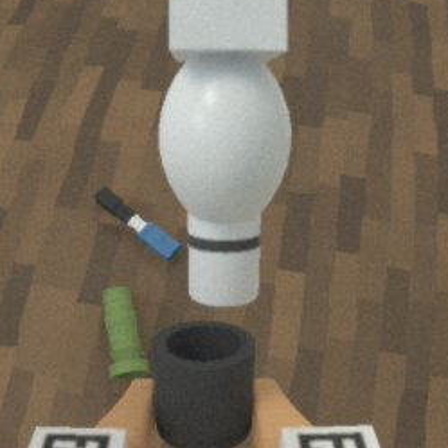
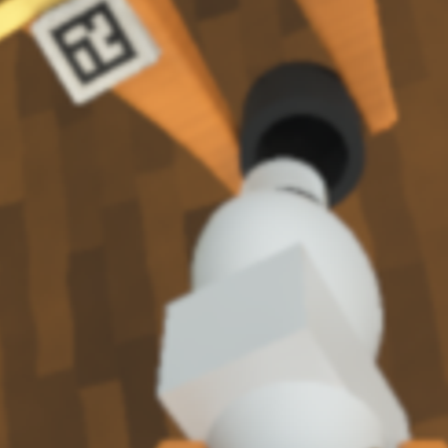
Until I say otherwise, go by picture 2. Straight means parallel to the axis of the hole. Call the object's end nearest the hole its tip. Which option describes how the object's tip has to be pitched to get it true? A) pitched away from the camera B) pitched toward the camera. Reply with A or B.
A

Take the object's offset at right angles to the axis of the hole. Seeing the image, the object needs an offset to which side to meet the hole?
The right

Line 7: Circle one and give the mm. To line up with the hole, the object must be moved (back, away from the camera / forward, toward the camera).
Forward, toward the camera, 2.8 mm

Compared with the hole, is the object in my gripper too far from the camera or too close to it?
It's too far from the camera.
